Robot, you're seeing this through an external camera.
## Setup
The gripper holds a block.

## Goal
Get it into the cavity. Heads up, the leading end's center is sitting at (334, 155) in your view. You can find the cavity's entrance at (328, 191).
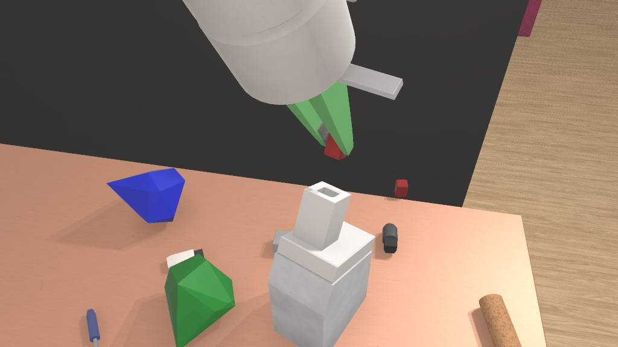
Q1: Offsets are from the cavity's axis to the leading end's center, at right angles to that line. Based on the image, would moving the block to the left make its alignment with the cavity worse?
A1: Yes

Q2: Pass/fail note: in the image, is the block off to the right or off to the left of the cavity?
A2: Off to the left

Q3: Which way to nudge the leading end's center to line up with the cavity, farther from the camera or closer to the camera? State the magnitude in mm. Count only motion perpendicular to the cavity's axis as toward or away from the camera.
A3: Can't tell exactly from this view: probably between 0 mm and 10 mm farther. I'd look again from closer, or from another side.

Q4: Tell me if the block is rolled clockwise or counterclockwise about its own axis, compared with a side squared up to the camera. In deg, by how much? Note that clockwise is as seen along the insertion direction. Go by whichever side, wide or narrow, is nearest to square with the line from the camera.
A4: Clockwise, 24 degrees

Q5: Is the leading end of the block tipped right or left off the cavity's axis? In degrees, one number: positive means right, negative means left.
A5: 0

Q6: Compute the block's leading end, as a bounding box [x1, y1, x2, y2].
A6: [324, 151, 345, 160]

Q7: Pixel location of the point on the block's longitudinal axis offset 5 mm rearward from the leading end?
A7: (336, 150)

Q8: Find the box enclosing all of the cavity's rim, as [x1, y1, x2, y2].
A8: [315, 185, 340, 197]

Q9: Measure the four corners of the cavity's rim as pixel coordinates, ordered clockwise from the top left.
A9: (315, 189), (324, 185), (340, 192), (331, 197)

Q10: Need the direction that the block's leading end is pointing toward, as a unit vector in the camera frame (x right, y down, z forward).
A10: [-0.23, 0.91, 0.36]

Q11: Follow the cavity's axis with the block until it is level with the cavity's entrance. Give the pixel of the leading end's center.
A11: (325, 191)

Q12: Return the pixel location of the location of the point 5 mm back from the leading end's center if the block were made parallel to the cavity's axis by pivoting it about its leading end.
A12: (336, 150)
